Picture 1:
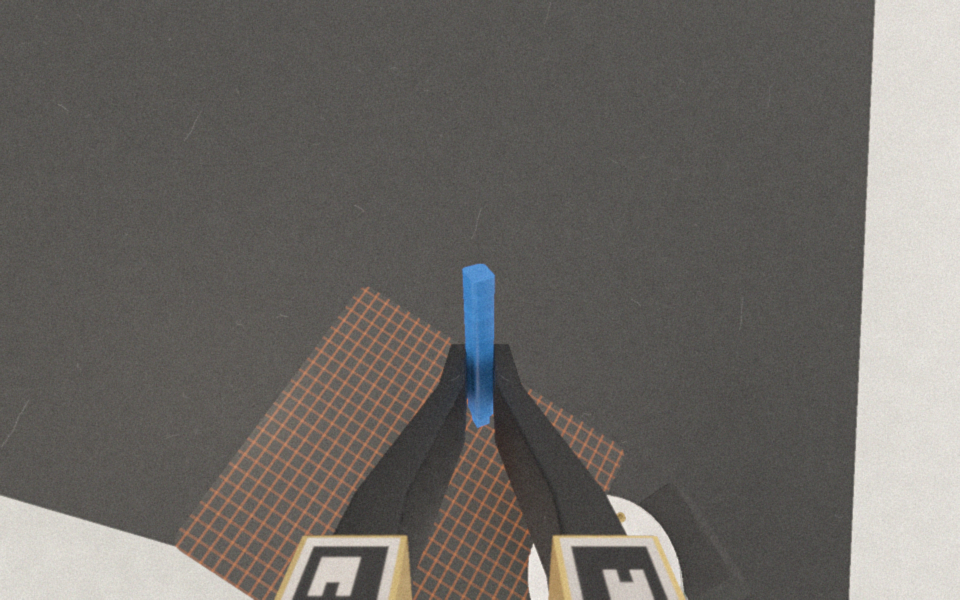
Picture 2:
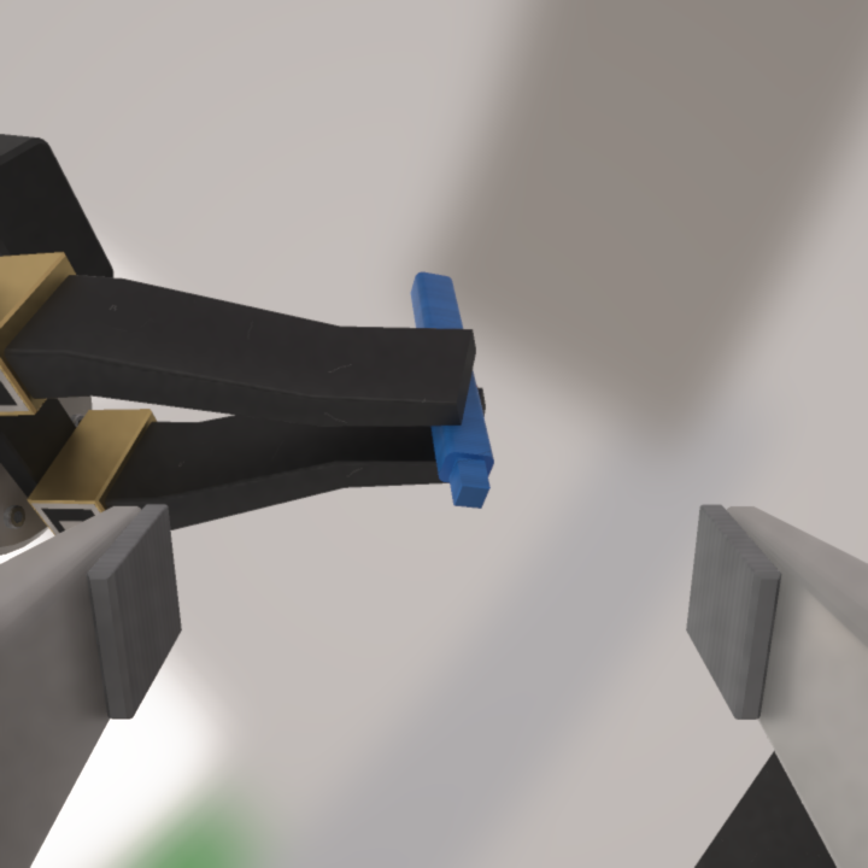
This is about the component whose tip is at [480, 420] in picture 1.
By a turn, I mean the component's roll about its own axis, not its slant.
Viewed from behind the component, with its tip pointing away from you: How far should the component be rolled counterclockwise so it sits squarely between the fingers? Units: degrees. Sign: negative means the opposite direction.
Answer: -25

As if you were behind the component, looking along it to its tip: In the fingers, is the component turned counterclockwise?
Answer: yes

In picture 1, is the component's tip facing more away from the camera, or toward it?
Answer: away
